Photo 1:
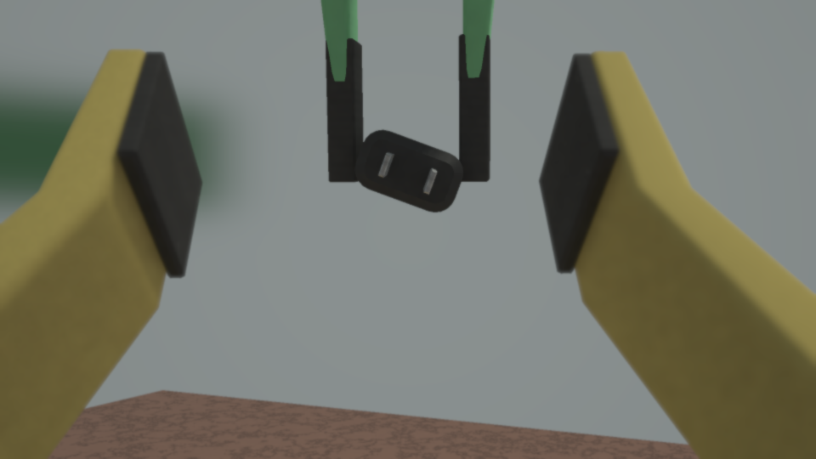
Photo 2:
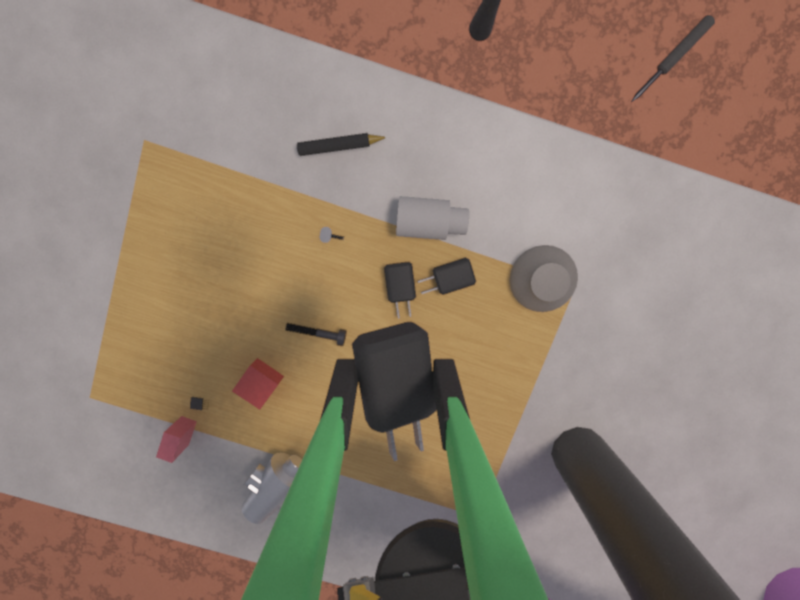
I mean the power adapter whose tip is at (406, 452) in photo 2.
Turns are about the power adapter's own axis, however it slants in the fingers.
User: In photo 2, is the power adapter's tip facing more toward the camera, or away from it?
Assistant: Away
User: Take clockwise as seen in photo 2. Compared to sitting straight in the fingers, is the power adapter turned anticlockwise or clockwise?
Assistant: Anticlockwise
